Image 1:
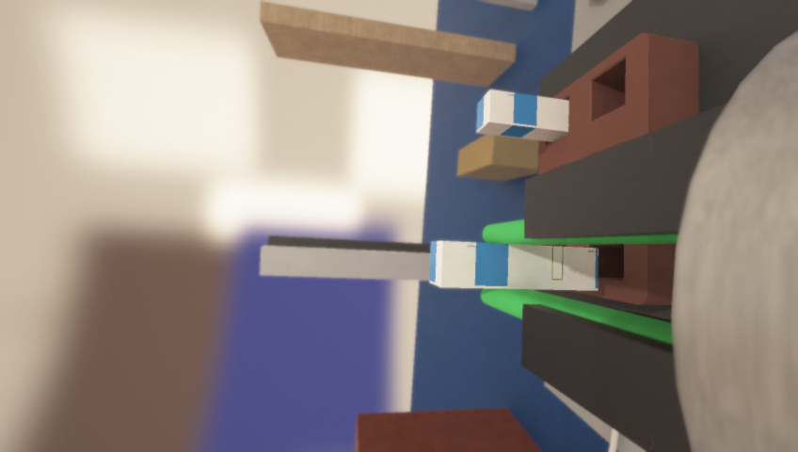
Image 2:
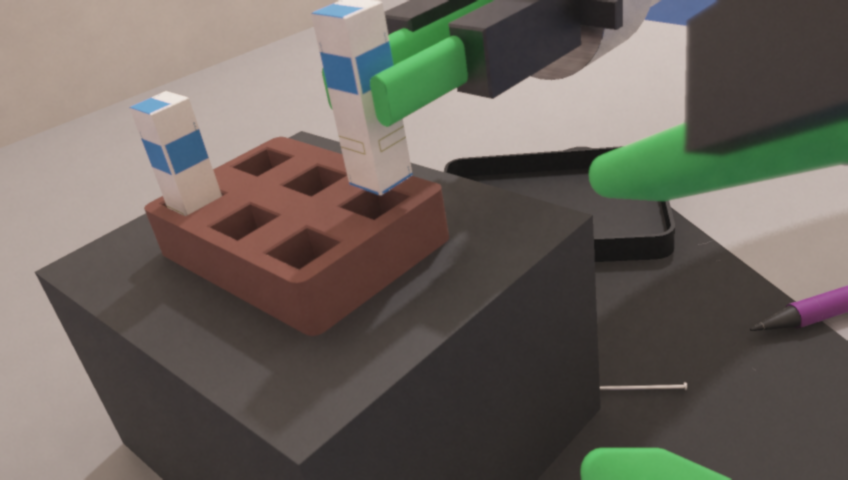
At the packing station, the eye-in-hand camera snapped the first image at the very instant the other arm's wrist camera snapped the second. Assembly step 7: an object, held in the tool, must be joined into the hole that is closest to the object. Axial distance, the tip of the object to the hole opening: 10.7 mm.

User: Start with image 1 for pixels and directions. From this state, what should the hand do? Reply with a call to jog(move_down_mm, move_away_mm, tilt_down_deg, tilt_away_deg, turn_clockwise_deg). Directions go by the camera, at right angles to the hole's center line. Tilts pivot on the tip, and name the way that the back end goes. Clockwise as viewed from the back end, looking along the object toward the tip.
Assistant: jog(-6.1, 0.4, 0, 0, 0)
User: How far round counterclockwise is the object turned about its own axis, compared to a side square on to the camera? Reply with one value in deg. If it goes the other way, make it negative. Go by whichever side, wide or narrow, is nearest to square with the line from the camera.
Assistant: -2
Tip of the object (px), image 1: x=584, y=268
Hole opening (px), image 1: x=603, y=255
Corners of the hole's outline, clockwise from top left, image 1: x=588, y=233, x=622, y=231, x=622, y=281, x=587, y=276
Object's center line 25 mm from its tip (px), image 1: x=534, y=266
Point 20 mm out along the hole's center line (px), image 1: x=565, y=253
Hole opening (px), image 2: x=374, y=200
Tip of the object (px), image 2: x=381, y=180
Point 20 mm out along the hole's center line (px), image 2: x=365, y=157
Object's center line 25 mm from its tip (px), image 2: x=369, y=124
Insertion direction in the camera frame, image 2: [0.15, 0.83, 0.53]
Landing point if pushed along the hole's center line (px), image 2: x=385, y=203
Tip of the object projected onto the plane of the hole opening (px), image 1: x=604, y=268
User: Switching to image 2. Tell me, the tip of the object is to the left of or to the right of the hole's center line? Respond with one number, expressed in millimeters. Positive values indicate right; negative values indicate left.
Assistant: +4
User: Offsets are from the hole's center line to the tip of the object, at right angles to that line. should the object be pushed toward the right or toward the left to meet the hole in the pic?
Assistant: toward the left
